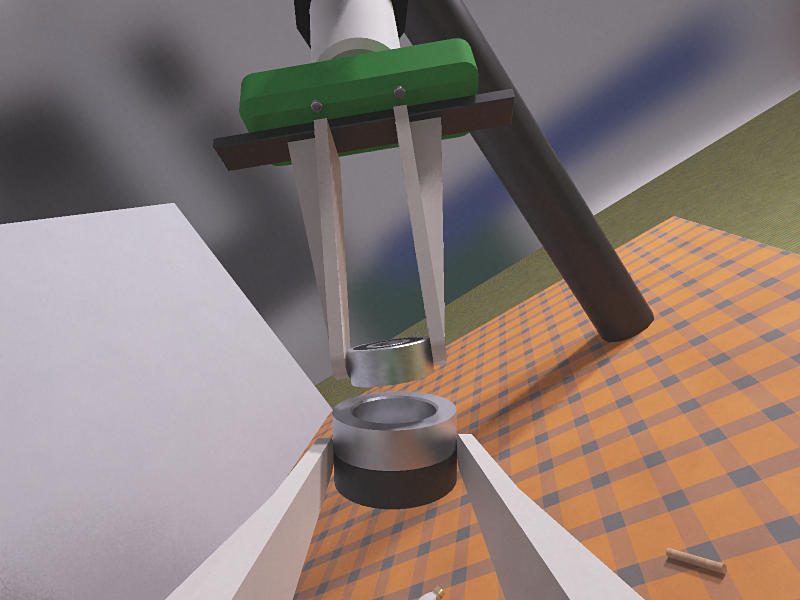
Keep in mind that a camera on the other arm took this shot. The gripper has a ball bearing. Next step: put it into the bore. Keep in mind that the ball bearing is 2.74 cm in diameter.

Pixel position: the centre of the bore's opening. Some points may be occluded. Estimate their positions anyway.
(394, 408)

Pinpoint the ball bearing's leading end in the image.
(393, 376)

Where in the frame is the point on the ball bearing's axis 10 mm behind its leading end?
(388, 346)

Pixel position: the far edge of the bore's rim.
(394, 396)

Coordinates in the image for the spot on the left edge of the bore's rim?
(352, 409)

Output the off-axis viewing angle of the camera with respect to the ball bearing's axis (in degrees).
80 deg

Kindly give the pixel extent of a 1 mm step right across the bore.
3.0

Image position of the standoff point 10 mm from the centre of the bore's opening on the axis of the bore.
(393, 379)

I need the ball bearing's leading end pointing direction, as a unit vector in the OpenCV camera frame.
[0.15, 0.99, 0.01]

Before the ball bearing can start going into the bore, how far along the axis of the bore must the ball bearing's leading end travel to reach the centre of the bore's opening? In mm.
11 mm

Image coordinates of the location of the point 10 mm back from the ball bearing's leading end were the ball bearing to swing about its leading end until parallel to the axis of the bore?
(392, 346)

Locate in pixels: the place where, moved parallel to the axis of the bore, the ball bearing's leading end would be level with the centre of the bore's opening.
(393, 411)

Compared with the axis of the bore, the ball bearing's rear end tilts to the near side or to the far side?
Far side

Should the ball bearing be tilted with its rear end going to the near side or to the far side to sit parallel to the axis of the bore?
Near side

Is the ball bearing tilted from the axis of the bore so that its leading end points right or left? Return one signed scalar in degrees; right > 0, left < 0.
7

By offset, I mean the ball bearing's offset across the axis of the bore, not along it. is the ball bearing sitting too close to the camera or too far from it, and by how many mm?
too close to the camera, 3 mm

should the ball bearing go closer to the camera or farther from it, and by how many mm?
farther from the camera, 3 mm
